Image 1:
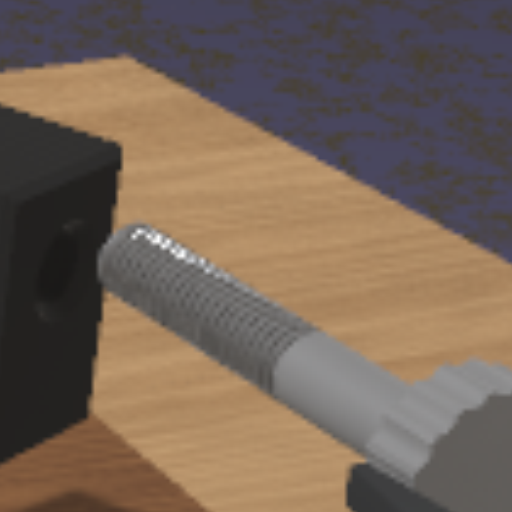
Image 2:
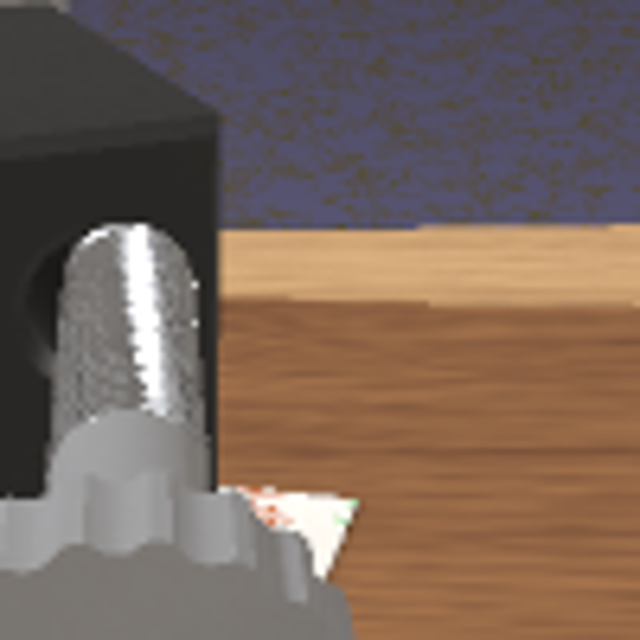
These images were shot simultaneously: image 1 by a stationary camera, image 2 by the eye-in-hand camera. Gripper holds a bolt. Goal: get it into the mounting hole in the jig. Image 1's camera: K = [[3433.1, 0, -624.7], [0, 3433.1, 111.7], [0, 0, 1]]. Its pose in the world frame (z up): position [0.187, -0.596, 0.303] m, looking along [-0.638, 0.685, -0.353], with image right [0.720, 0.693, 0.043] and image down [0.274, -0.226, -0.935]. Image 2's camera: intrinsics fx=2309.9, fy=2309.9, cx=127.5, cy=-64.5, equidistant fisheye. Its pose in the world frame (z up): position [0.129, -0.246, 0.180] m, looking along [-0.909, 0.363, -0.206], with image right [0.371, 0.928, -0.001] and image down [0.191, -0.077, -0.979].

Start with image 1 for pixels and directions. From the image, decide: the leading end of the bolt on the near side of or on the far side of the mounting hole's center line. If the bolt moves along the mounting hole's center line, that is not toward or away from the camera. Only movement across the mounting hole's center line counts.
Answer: near side
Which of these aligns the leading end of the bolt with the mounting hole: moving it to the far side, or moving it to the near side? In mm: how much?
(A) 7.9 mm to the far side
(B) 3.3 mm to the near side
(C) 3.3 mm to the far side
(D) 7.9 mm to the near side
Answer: C
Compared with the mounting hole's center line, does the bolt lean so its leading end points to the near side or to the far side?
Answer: far side
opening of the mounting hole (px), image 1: (66, 271)
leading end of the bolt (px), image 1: (128, 257)
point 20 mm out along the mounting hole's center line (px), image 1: (181, 312)
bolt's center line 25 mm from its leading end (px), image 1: (233, 324)
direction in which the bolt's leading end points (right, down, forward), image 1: [-0.41, -0.34, 0.85]
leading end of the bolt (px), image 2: (128, 282)
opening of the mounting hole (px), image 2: (94, 304)
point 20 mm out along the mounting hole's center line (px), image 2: (176, 380)
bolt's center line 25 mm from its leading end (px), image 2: (128, 392)
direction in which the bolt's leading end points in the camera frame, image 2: [0.00, -0.21, 0.98]
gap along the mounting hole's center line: 10.7 mm
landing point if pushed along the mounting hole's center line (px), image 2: (85, 245)
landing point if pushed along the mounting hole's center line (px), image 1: (67, 236)
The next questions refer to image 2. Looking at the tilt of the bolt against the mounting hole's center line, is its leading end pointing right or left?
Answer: right
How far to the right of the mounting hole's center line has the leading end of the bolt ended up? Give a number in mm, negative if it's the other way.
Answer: -0.8
